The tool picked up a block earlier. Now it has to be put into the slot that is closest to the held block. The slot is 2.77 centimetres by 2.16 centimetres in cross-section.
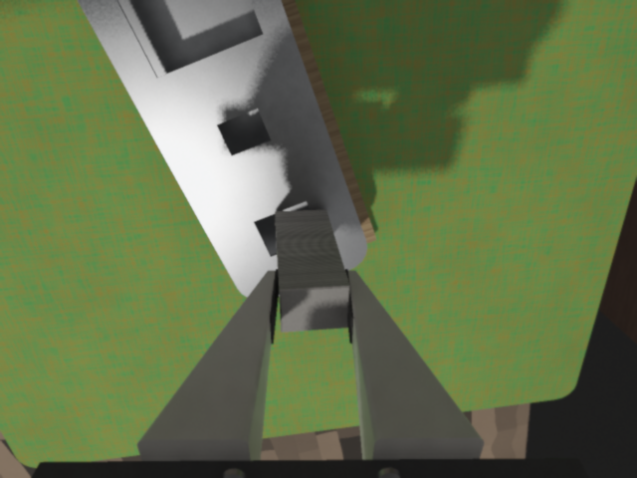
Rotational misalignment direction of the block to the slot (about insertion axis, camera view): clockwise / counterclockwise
clockwise
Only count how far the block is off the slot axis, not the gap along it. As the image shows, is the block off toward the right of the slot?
Yes
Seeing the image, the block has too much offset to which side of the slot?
The right
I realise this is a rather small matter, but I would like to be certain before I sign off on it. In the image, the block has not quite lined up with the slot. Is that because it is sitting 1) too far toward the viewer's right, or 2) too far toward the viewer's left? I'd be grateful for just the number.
1
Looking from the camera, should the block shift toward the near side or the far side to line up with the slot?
Far side
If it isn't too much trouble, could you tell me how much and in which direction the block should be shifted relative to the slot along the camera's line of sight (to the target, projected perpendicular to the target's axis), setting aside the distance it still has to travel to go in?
1.0 mm away from the camera
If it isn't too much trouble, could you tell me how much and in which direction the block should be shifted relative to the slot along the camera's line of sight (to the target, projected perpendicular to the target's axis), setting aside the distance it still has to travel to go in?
1.0 mm away from the camera
